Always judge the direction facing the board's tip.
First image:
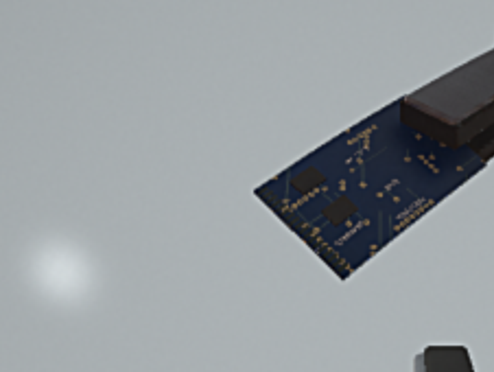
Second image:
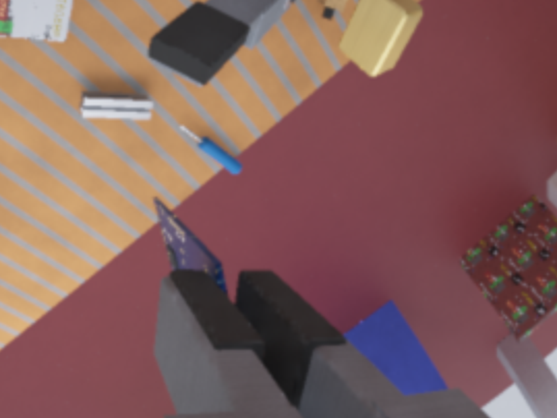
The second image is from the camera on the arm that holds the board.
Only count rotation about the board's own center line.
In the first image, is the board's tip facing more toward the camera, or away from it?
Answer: toward

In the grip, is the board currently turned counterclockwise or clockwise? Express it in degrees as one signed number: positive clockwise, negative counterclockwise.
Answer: 18
